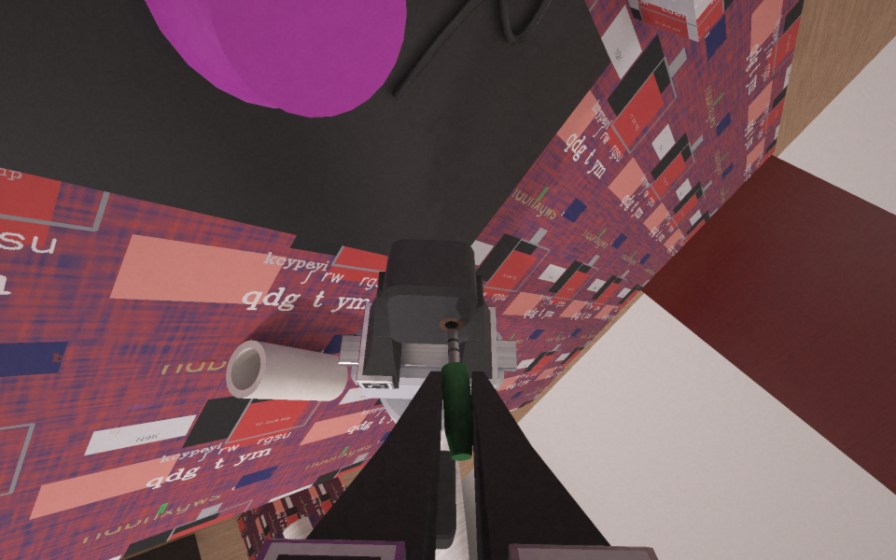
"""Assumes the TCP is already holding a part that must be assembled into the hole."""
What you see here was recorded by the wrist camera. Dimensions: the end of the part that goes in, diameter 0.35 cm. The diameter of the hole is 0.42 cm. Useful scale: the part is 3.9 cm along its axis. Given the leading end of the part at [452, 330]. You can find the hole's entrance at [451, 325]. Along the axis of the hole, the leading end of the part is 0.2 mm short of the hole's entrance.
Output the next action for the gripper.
Tilt the part's back end 3° to the left, pivoting on its leading end. Move the part 2.6 mm nearer to the camera. Then slide it straight in.

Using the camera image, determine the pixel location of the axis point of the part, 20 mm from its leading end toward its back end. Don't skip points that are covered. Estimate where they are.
[456, 387]

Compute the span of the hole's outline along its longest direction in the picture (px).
13 px

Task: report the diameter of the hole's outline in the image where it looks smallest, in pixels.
8 px

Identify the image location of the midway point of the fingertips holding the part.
[457, 382]

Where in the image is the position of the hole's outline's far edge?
[451, 328]

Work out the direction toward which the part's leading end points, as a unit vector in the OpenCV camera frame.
[-0.06, -0.73, 0.68]

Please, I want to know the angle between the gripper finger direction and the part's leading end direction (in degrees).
30°

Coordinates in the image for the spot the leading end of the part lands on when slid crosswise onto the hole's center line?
[451, 325]

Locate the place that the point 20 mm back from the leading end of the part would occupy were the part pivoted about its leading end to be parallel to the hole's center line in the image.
[452, 387]

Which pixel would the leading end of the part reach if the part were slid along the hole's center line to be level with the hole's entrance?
[452, 329]
